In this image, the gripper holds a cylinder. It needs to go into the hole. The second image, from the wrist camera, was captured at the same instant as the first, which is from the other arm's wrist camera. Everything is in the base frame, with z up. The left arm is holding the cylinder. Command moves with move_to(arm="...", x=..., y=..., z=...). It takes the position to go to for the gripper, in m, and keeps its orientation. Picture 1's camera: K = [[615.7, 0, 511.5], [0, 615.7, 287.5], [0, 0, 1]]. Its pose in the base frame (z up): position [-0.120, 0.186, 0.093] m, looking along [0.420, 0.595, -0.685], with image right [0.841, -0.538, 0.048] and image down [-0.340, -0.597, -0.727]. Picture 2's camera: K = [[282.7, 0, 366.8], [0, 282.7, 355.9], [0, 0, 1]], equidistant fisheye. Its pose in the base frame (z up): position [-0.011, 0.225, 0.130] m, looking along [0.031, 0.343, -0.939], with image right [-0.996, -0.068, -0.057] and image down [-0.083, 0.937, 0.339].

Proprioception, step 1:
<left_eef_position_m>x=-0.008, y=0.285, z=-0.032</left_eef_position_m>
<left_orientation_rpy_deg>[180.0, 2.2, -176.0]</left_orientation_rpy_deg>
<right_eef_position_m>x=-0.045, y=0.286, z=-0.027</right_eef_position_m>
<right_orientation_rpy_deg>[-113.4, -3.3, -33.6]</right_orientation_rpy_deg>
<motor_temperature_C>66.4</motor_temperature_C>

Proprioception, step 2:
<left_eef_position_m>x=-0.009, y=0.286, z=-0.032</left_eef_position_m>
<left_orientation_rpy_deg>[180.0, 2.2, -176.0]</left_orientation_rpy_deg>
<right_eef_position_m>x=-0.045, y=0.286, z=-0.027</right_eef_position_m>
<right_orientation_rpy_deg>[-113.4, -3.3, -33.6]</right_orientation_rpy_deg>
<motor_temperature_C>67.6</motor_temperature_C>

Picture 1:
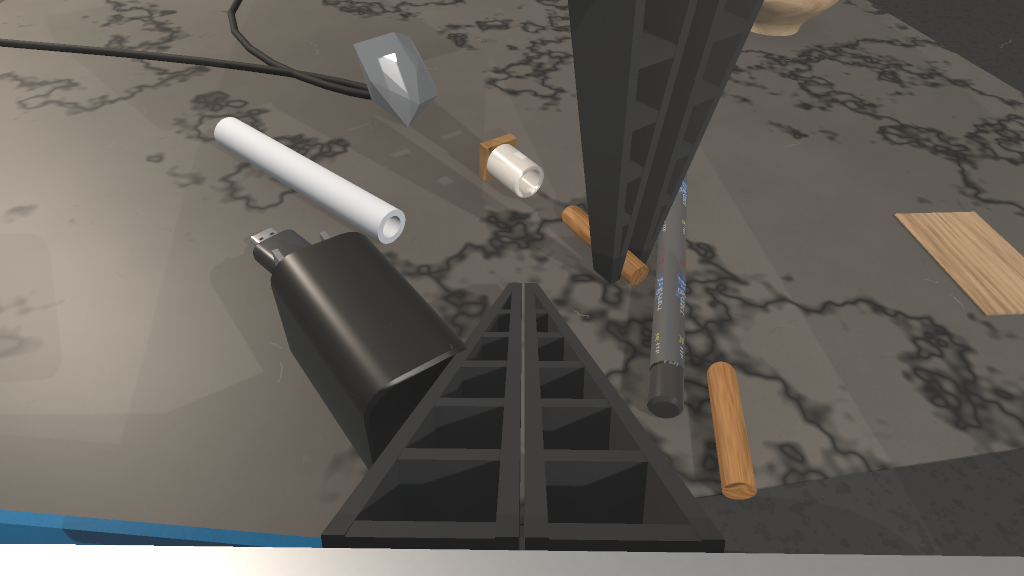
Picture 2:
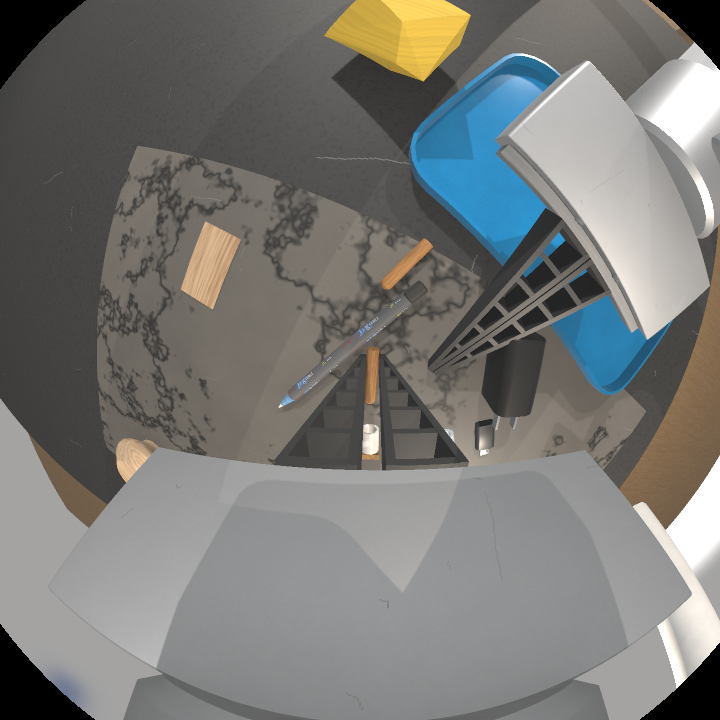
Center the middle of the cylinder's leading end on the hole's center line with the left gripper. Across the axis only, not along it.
move_to(arm="left", x=-0.009, y=0.286, z=-0.032)
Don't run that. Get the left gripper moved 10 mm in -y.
move_to(arm="left", x=-0.009, y=0.276, z=-0.032)
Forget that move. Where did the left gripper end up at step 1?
x=-0.008, y=0.285, z=-0.032
